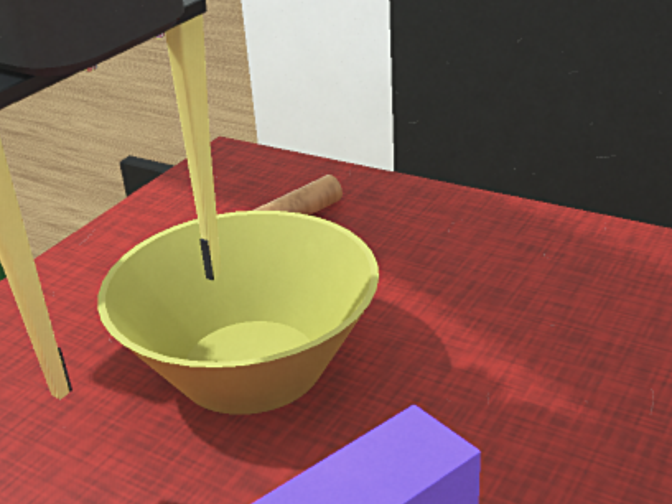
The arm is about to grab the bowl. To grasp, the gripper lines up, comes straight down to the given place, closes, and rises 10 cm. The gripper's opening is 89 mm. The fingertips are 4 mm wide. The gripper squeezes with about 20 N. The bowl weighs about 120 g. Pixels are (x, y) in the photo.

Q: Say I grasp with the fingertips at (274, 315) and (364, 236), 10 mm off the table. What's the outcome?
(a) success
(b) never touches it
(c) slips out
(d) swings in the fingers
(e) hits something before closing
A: d
